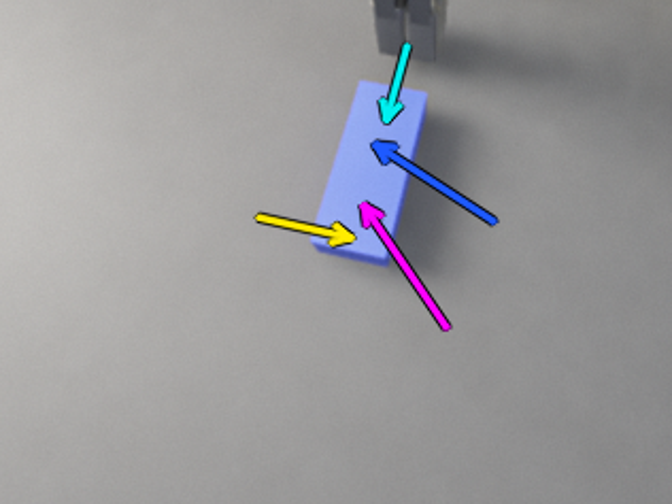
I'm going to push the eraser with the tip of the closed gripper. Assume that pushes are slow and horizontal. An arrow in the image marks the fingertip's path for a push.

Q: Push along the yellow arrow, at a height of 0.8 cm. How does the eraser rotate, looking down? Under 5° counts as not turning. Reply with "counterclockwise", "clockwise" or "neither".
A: counterclockwise

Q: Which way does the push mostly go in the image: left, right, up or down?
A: right

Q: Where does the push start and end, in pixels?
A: From (259, 217) to (350, 237)
